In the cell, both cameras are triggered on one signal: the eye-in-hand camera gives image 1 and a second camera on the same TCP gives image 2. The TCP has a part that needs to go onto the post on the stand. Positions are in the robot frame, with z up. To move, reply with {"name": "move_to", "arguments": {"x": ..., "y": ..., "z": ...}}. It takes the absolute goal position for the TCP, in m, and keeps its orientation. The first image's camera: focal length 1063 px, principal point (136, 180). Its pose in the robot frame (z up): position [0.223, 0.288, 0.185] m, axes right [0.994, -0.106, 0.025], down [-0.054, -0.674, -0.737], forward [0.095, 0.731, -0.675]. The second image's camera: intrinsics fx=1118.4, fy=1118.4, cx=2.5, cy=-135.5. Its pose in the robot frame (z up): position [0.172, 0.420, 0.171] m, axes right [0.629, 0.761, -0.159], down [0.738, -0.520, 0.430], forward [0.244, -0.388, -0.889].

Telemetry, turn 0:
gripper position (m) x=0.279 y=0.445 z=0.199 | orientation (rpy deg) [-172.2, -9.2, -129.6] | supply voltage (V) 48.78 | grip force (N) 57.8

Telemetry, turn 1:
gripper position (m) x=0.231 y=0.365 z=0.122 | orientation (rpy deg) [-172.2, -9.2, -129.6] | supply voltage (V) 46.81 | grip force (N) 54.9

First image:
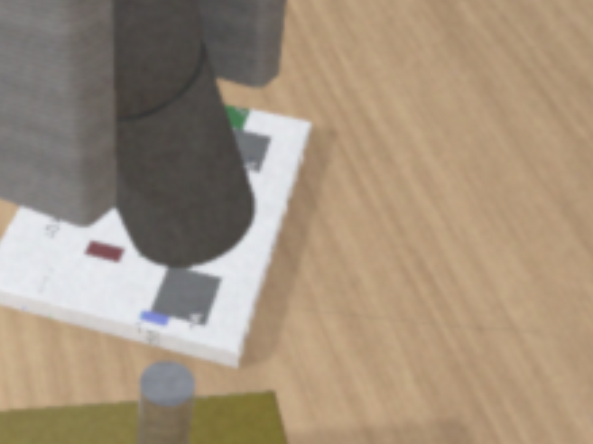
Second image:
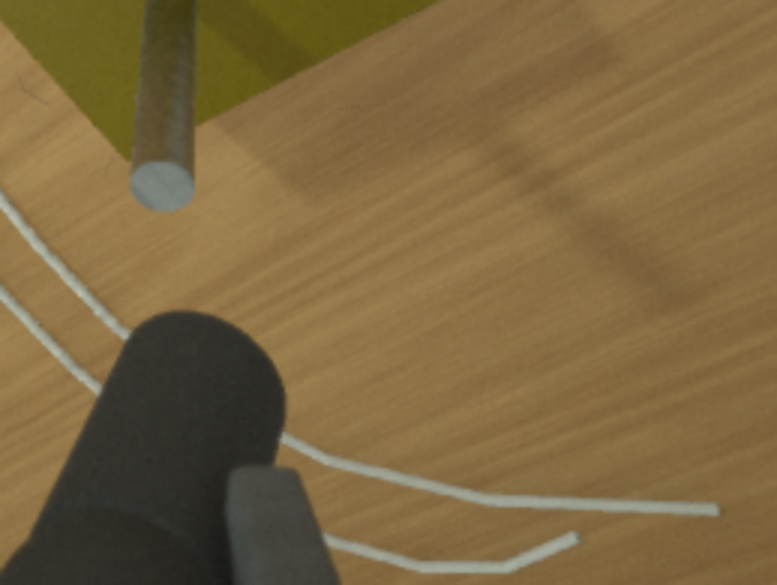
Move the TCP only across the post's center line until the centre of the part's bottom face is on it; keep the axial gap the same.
{"name": "move_to", "arguments": {"x": 0.229, "y": 0.361, "z": 0.122}}

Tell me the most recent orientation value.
[-172.2, -9.2, -129.6]

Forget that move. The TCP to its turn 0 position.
{"name": "move_to", "arguments": {"x": 0.279, "y": 0.445, "z": 0.199}}

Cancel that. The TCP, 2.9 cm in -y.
{"name": "move_to", "arguments": {"x": 0.231, "y": 0.336, "z": 0.122}}
